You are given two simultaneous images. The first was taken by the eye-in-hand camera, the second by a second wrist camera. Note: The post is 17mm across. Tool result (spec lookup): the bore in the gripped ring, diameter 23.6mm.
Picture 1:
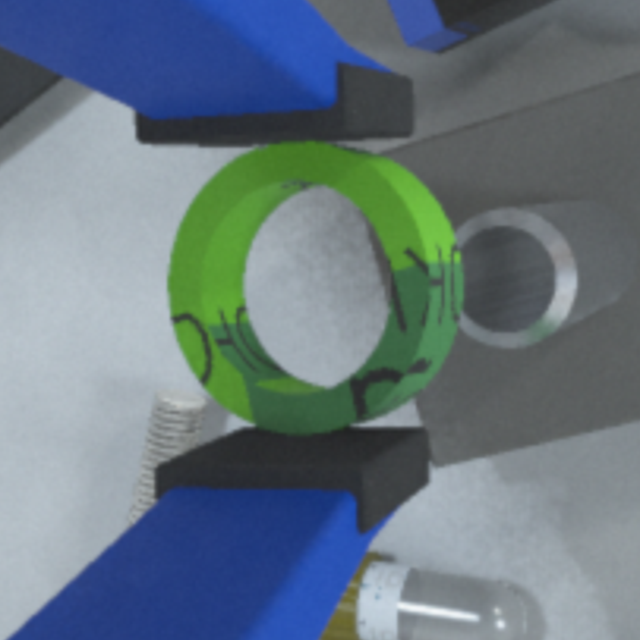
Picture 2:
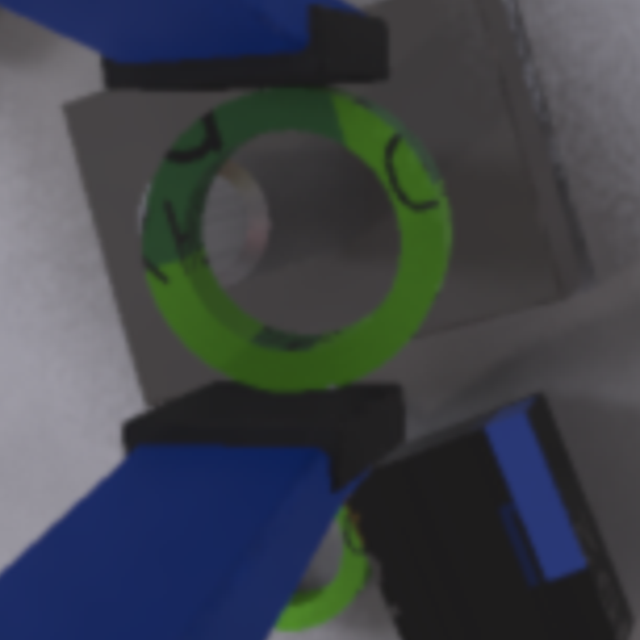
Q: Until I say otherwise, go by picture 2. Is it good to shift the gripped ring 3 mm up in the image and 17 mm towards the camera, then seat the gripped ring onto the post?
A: No. That move goes the wrong way. Swing the gripped ring's back end 5 deg up in the image and 6 deg away from the camera, pivoting on its leading end. Shift the gripped ring 3 mm up in the image and 17 mm away from the camera. Then push it straight on.
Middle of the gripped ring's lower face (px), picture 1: (333, 286)
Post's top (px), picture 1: (503, 279)
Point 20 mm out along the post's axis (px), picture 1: (460, 292)
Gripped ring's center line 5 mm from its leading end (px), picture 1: (313, 286)
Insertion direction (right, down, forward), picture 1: [0.32, -0.07, 0.95]
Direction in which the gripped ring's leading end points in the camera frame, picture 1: [0.42, -0.01, 0.91]
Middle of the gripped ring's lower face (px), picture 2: (305, 230)
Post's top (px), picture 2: (197, 223)
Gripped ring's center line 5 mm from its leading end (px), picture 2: (298, 236)
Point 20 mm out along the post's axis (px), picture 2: (134, 235)
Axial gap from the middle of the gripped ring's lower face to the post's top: 12 mm
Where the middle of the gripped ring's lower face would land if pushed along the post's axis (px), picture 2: (334, 223)
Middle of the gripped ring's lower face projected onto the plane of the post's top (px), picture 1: (366, 278)
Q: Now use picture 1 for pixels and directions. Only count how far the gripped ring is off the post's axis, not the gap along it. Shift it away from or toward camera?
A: Toward
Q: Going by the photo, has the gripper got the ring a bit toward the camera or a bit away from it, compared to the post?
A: A bit away from the camera, 17 mm.
